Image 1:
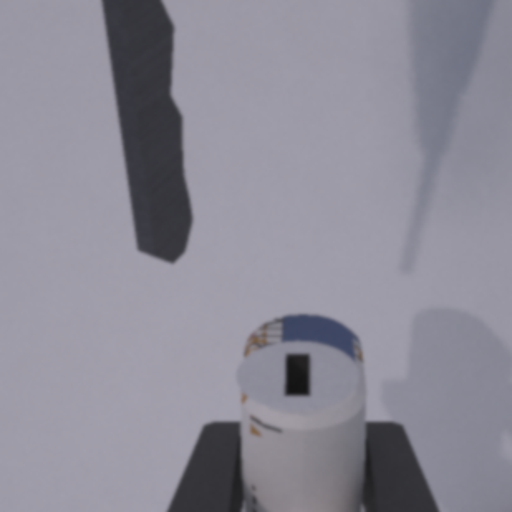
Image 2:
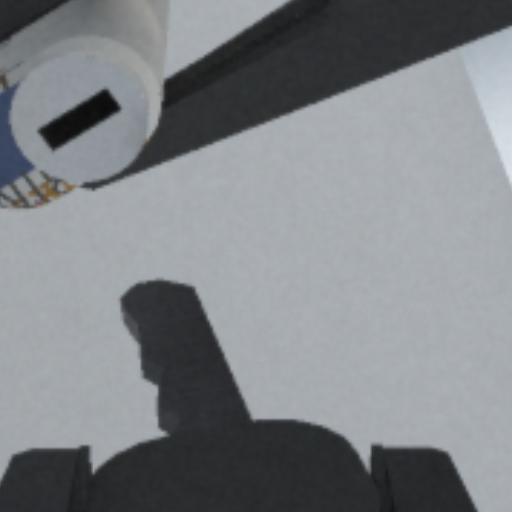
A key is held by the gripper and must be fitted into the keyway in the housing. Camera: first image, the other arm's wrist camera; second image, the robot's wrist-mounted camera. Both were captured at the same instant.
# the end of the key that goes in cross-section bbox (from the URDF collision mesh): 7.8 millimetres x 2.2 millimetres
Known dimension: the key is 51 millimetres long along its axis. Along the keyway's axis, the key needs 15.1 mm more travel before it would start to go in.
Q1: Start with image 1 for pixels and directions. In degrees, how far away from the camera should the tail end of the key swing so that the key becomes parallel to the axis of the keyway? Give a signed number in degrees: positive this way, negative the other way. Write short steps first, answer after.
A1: If it were straight, the key would be seen about 64° from end-on
It's seen about 51° from end-on
Its tail end leans 64 - 51 = 13° towards the camera, so its leading end points away from the camera
Answer: 13
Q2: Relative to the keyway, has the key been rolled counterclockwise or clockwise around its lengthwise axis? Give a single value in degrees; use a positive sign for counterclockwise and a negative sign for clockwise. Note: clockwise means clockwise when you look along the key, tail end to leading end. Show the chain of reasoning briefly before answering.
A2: Across its leading end, its midline runs from (162,252) to (179,258)
Matched to the keyway, that would run from (160,255) to (181,255)
So it's rolled about 27° clockwise
Answer: -27
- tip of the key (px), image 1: (170,255)
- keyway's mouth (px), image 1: (297,374)
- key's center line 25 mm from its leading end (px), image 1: (145,33)
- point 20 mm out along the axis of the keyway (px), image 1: (297,211)
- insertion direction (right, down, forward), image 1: [0.00, 0.89, 0.45]
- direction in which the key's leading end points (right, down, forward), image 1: [0.00, 0.77, 0.64]
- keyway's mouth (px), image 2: (79,119)
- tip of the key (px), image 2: (149,291)
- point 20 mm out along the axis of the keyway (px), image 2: (61,211)
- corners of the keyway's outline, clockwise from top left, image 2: (36,129), (106,87), (122,109), (52,151)
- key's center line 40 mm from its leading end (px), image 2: (229,508)
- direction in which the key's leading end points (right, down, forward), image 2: [-0.18, -0.31, 0.93]
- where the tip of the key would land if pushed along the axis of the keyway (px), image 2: (154,217)
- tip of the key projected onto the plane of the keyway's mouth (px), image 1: (179,375)
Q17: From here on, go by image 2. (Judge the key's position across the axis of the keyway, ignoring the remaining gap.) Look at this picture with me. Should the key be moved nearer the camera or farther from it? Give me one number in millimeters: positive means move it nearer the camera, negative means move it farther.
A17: +9.8 mm
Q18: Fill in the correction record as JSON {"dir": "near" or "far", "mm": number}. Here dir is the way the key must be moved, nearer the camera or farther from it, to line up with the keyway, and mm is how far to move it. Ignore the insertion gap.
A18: {"dir": "near", "mm": 9.8}
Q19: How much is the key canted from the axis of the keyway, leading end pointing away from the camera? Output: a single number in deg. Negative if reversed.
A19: 9
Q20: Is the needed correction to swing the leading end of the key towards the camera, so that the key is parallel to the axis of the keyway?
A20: yes
